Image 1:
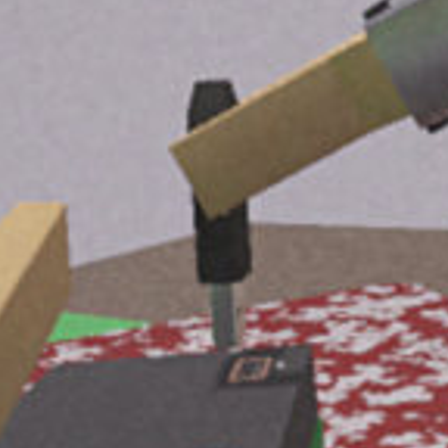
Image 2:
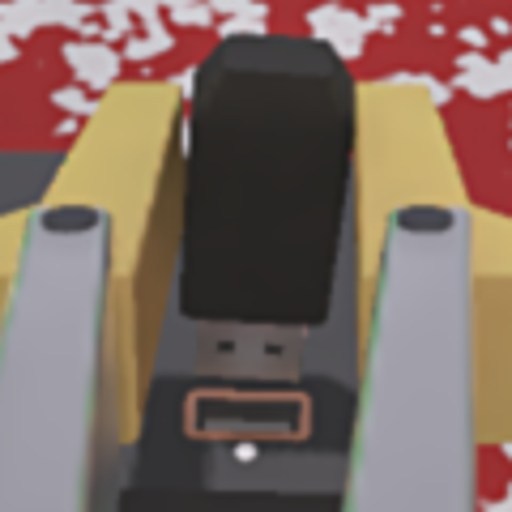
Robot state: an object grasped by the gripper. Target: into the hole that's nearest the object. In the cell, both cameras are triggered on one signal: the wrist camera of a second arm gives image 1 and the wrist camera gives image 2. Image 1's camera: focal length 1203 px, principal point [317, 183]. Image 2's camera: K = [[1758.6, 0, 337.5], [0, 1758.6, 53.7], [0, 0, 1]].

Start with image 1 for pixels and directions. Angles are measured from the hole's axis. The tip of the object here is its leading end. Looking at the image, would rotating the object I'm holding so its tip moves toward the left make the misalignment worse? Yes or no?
Yes
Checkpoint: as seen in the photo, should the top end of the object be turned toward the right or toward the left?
left
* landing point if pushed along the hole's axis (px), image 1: [233, 370]
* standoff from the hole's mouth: 5.3 mm
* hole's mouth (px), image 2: [247, 415]
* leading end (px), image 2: [247, 362]
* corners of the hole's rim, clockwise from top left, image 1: [243, 360], [267, 358], [259, 377], [233, 379]
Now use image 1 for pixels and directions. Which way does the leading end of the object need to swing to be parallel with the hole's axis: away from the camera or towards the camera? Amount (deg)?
away, 3°
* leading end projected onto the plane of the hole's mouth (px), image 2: [247, 392]
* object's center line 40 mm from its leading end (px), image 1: [215, 125]
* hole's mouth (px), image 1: [251, 368]
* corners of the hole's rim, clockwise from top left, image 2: [195, 397], [302, 399], [301, 433], [192, 431]
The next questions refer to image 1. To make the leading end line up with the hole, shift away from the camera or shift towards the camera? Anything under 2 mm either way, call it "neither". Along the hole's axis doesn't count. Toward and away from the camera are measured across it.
neither
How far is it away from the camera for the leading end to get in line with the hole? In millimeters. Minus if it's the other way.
-0.4
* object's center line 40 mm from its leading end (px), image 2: [272, 114]
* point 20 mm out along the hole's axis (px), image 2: [248, 299]
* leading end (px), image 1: [230, 342]
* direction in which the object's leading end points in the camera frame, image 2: [-0.10, 0.72, 0.68]
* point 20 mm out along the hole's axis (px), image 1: [239, 262]
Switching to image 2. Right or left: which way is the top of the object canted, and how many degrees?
Right, 3 degrees
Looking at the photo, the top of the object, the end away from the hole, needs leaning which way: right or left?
left
